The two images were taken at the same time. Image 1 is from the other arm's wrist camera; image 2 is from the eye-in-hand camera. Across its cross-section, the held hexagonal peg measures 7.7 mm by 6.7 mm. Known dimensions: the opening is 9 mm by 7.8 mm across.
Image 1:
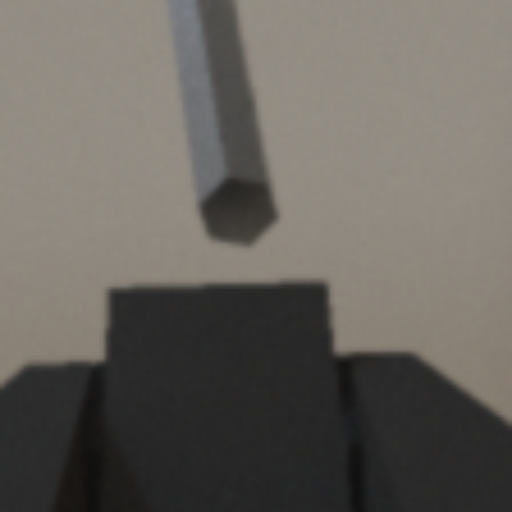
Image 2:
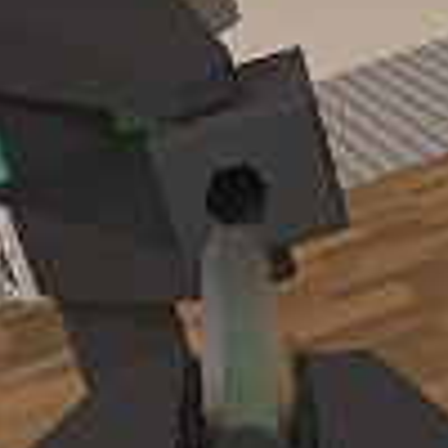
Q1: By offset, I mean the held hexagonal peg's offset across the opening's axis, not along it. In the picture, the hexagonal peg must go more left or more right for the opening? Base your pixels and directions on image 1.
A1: More left

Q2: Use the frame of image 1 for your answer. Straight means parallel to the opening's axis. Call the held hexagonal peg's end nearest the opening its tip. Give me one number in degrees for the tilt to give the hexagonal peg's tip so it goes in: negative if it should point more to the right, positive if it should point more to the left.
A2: +4°

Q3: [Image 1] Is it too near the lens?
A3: Yes

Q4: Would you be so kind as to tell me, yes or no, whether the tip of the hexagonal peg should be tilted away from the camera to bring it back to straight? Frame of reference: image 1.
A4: Yes

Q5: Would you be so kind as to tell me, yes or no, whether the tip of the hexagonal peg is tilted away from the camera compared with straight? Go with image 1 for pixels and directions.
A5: No
